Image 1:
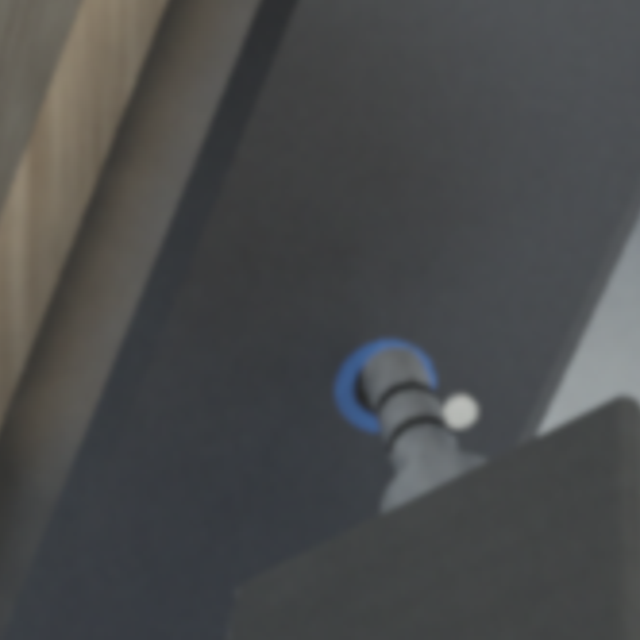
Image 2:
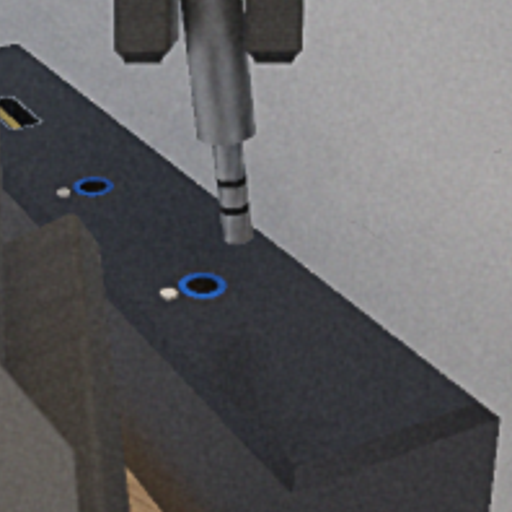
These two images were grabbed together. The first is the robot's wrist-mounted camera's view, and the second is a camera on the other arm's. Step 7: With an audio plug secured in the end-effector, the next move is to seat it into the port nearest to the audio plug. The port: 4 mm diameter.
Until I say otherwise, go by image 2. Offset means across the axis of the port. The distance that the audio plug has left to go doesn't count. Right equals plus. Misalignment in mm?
4.4 mm
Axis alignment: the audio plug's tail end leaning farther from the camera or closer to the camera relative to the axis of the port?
farther
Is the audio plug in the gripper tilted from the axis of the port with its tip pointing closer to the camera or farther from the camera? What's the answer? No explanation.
closer
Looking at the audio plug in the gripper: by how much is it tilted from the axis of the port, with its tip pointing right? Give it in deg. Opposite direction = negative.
6
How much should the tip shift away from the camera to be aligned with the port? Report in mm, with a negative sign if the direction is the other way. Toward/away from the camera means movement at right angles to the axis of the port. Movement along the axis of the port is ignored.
1.9
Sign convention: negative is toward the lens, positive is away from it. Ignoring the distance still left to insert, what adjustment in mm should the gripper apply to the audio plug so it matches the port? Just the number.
1.9
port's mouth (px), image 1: (385, 386)
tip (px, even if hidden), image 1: (391, 369)
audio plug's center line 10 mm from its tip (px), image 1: (429, 466)
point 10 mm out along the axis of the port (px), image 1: (416, 461)
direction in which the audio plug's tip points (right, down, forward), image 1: [-0.28, -0.54, 0.80]
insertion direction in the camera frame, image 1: [-0.26, -0.44, 0.86]
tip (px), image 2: (238, 240)
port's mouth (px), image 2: (202, 285)
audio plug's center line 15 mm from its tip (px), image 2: (225, 125)
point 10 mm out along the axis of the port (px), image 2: (201, 215)
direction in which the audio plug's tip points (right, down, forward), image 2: [0.17, 0.92, 0.35]
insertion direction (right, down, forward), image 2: [0.08, 0.91, 0.41]
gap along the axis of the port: 7.6 mm
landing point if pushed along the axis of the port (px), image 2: (238, 294)
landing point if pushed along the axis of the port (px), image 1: (368, 314)
